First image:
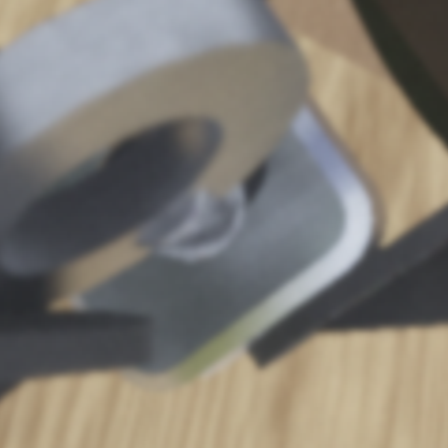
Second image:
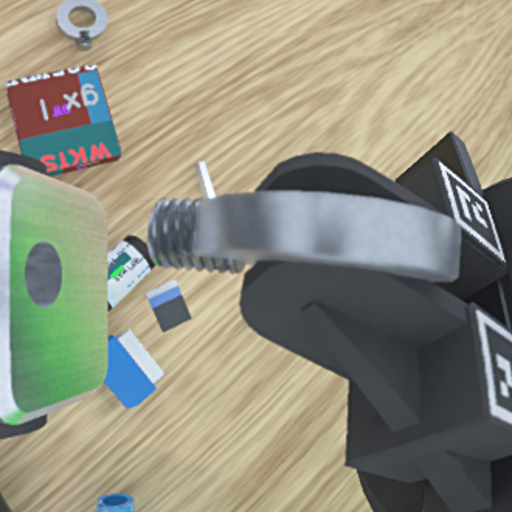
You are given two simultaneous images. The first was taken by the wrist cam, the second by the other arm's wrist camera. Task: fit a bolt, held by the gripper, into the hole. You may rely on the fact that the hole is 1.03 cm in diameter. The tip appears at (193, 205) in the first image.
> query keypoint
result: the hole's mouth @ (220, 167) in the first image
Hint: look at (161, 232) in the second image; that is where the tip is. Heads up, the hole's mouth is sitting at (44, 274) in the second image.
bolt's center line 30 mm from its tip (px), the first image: (48, 145)
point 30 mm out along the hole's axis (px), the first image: (119, 147)
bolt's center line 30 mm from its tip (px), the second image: (384, 249)
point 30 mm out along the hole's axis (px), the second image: (237, 270)
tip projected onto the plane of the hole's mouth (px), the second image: (45, 239)
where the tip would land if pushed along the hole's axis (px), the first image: (247, 209)
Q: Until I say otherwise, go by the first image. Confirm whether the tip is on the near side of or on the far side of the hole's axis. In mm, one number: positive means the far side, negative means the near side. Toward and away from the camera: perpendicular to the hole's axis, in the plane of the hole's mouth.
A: -4
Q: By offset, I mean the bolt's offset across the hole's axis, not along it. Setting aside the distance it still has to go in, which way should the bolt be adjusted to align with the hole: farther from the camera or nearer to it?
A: Farther
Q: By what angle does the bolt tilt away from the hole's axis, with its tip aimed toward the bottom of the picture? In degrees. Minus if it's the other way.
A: 6
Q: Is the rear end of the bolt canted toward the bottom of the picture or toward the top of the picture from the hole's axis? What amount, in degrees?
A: up, 6°
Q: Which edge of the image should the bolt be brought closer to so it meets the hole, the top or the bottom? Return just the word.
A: top
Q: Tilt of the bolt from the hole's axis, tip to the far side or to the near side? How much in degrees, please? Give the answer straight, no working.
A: near side, 2°
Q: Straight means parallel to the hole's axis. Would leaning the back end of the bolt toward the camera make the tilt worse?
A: No
